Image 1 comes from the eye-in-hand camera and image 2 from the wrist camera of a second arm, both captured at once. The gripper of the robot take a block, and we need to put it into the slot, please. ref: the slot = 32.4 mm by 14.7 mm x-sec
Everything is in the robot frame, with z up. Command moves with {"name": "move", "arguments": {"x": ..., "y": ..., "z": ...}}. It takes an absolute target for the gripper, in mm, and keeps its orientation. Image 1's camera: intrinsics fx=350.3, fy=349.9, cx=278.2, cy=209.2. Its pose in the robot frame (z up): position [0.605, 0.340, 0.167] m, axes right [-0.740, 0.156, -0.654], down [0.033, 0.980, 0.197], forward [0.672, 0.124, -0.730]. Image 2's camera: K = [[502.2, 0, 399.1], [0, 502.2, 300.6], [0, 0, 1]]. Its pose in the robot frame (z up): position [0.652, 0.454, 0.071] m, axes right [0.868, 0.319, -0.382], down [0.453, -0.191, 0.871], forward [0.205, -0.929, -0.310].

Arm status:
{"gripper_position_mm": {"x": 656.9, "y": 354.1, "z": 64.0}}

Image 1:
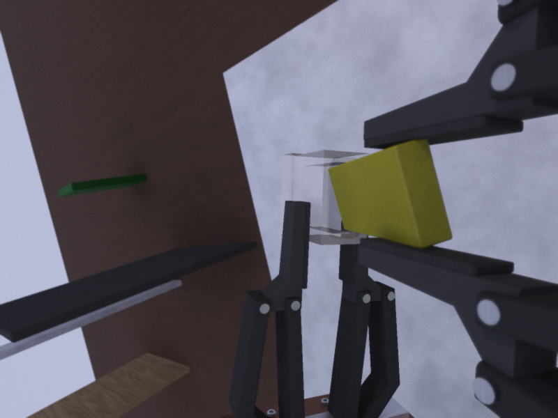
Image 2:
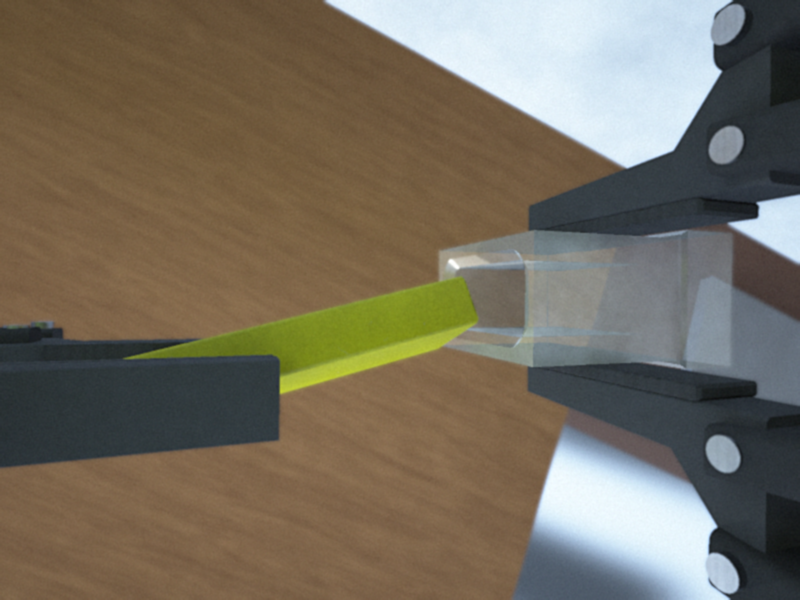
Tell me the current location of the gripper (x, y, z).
{"x": 656.9, "y": 354.1, "z": 64.0}
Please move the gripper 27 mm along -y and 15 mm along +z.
{"name": "move", "arguments": {"x": 656.9, "y": 327.1, "z": 79.0}}
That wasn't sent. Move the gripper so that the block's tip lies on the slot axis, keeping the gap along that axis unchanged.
{"name": "move", "arguments": {"x": 655.3, "y": 355.7, "z": 60.9}}
